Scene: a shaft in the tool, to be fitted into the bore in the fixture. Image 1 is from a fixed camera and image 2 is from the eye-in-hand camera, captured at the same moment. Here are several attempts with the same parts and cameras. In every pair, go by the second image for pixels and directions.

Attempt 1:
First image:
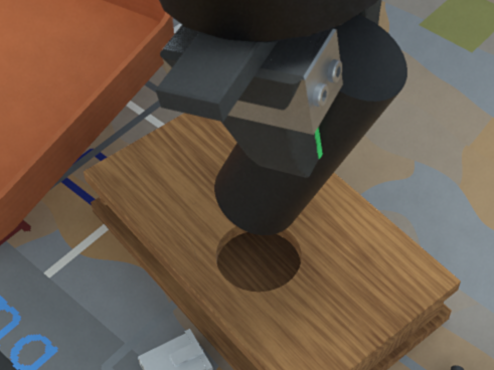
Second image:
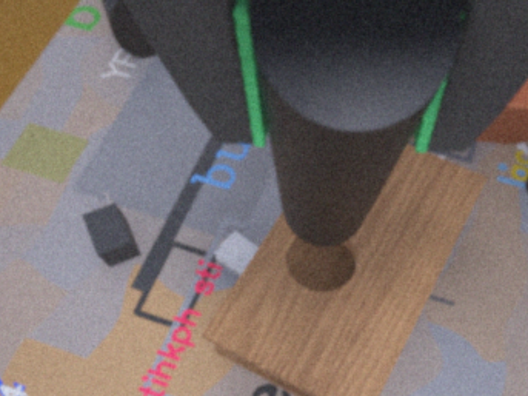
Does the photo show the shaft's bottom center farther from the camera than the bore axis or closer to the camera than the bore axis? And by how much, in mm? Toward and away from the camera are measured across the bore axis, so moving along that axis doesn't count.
Farther, 0.6 mm
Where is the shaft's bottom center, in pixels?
[324, 202]
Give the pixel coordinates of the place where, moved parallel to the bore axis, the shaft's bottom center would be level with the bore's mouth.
[322, 258]

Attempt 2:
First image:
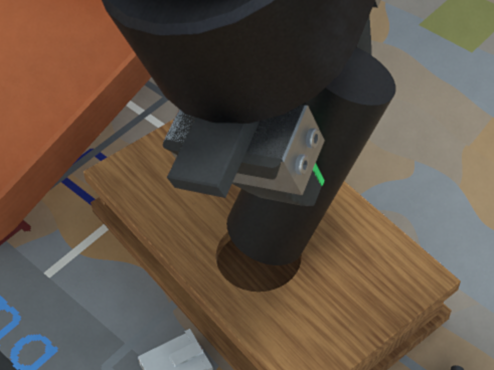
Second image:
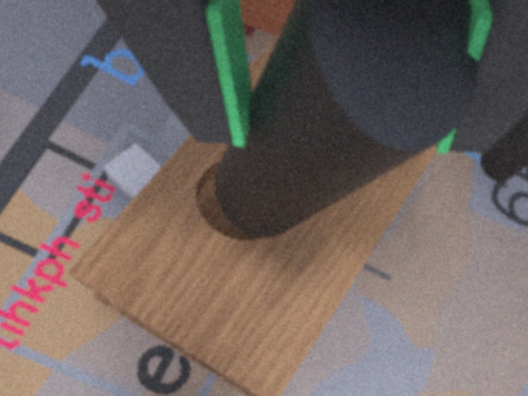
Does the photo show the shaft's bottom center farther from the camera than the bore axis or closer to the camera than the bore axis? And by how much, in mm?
Closer, 0.6 mm
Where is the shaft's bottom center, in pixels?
[260, 191]
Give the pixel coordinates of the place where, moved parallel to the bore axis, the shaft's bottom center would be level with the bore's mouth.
[259, 202]

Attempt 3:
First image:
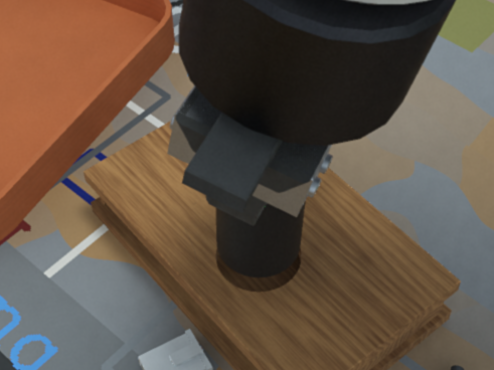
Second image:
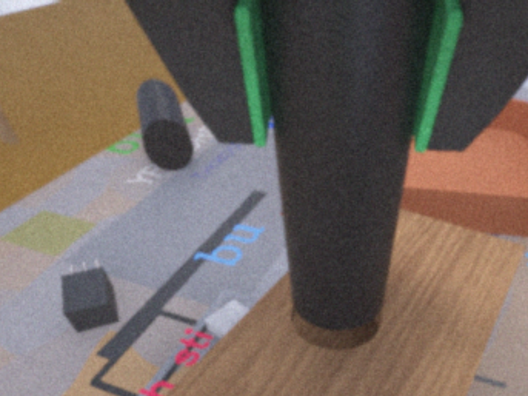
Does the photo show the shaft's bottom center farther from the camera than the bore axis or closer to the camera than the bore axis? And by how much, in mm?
0.0 mm
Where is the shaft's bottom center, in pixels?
[337, 295]
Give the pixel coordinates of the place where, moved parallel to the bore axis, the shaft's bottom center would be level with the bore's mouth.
[336, 315]

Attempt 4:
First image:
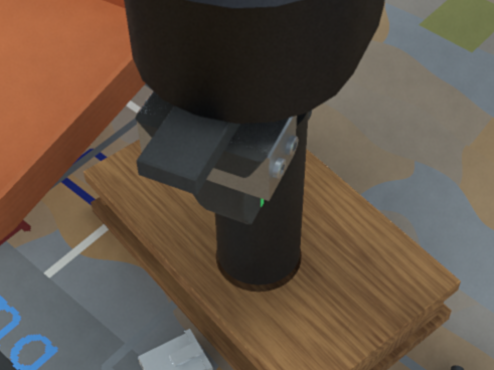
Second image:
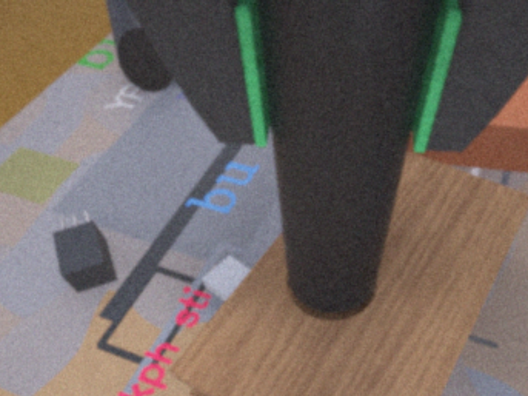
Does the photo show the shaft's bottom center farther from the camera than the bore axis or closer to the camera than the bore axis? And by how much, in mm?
0.0 mm
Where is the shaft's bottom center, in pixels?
[332, 275]
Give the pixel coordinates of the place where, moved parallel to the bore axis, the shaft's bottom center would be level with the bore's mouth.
[331, 281]

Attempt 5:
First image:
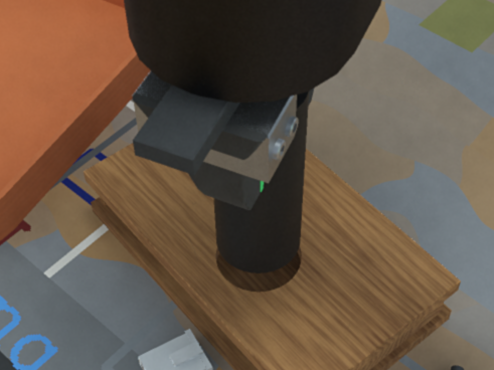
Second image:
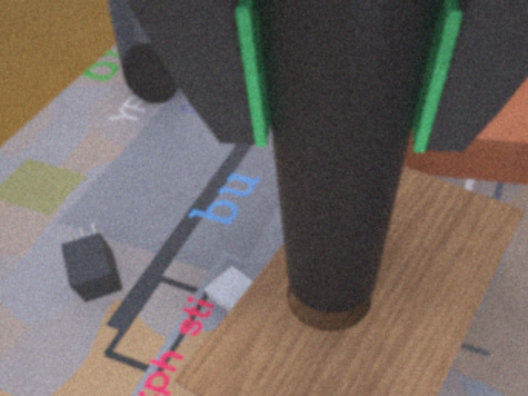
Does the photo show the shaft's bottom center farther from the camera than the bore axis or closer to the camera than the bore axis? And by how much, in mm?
Farther, 0.3 mm
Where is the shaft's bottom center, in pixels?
[332, 275]
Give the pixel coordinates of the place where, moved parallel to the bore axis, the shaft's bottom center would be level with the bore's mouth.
[331, 293]
